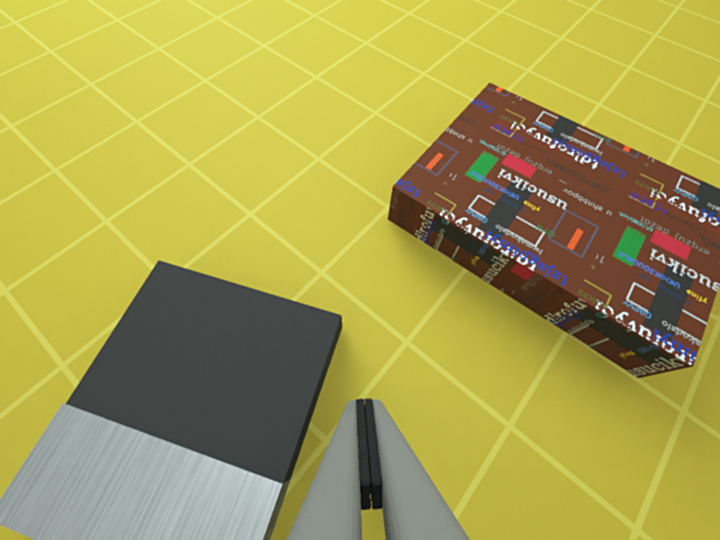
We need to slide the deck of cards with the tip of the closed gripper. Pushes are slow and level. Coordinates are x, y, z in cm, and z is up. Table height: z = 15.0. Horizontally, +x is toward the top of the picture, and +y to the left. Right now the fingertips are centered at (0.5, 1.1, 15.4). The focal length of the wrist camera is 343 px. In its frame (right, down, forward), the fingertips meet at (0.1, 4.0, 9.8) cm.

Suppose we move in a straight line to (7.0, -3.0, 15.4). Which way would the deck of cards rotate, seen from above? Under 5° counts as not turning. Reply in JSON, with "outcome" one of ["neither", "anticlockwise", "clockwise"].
{"outcome": "clockwise"}
